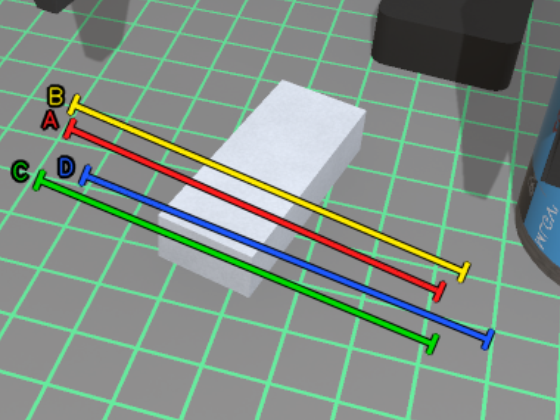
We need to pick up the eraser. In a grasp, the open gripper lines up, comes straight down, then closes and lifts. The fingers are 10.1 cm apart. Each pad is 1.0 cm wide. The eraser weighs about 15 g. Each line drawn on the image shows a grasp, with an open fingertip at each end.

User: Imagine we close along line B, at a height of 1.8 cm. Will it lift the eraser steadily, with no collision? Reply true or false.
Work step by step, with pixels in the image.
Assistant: Open fingertips: (73, 104) and (463, 272)
Way in: clear.
Between the pads: nothing. They close 0.5 cm short of it.
Answer: false
